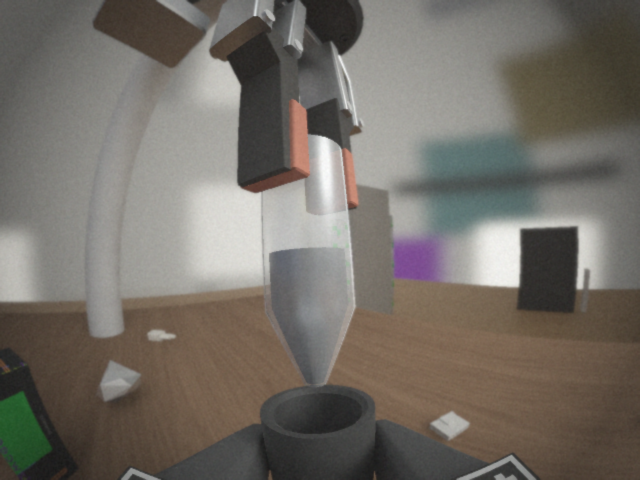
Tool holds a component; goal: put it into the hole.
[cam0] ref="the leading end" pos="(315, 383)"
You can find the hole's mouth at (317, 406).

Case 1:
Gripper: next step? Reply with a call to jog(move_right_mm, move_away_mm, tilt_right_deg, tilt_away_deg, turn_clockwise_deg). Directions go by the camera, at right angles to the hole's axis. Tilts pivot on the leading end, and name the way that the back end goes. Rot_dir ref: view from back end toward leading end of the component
jog(0.0, 0.0, 0, 0, 0)
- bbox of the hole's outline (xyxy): [272, 388, 362, 430]
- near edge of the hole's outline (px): (319, 430)
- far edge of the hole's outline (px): (315, 389)
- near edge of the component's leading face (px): (315, 387)
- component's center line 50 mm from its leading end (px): (305, 225)
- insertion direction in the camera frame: [0.06, 0.99, -0.16]
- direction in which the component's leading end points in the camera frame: [0.06, 0.99, -0.16]
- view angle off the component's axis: 66.2°
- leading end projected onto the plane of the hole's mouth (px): (317, 406)
